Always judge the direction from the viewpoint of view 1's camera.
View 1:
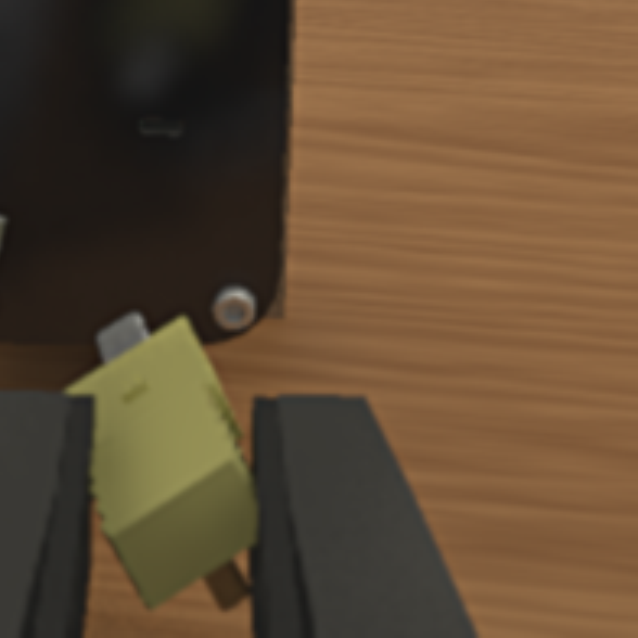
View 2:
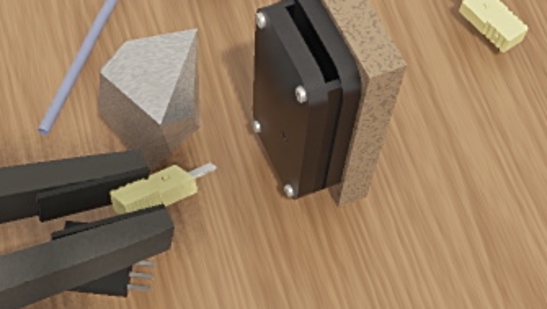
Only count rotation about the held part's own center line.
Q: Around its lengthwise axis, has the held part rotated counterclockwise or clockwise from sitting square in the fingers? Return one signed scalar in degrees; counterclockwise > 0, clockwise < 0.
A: 29

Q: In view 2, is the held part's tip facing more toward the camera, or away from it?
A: away

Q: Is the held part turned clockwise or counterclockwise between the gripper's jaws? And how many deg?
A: 29° counterclockwise
